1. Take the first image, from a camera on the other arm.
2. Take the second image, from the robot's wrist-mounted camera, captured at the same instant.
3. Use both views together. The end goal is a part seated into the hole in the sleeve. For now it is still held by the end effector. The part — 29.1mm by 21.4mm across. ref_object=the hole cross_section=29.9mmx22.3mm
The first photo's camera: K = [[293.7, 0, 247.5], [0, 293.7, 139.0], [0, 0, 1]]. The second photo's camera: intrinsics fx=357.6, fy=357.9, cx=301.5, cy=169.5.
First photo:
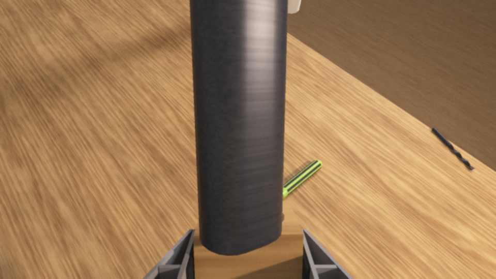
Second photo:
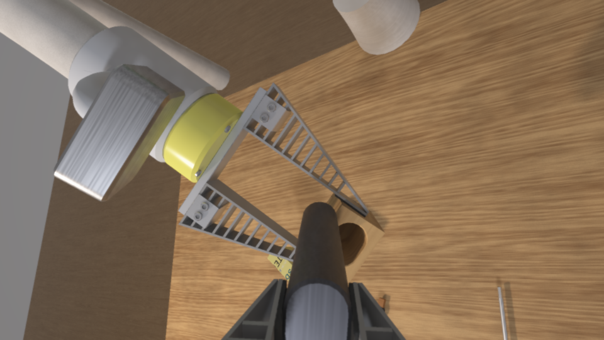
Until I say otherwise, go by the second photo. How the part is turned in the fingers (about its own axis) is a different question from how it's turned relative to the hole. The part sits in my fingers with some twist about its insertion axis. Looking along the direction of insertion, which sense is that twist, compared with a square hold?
Clockwise
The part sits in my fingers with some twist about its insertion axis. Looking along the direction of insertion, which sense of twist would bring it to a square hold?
Counterclockwise
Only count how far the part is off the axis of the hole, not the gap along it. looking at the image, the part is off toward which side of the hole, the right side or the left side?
the left side
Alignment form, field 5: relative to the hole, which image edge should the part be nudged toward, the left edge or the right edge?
Right edge
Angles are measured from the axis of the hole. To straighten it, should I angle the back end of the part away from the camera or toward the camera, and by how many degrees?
Away from the camera, 1.9 degrees
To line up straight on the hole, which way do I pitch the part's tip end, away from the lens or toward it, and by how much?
Toward the lens, 1.9°
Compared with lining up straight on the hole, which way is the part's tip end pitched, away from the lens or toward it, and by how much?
Away from the lens, 1.9°
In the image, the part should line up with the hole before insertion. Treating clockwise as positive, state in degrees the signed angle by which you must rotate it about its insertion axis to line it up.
+30.5°
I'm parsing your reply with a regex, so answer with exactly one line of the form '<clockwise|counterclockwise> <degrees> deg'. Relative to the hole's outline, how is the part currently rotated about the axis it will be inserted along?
counterclockwise 30.5 deg
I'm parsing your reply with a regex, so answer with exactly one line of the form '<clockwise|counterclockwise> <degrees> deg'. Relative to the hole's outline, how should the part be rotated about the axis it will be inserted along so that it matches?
clockwise 30.5 deg
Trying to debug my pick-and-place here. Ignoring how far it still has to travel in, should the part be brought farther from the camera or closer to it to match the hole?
Farther
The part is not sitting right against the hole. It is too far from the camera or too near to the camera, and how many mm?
Too near to the camera, by 17.4 mm.
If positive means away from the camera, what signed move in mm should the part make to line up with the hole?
+17.4 mm
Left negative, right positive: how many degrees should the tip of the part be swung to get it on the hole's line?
-1.9°
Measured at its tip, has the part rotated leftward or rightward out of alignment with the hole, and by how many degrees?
Rightward, 1.9°
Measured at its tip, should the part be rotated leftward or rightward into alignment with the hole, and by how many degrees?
Leftward, 1.9°
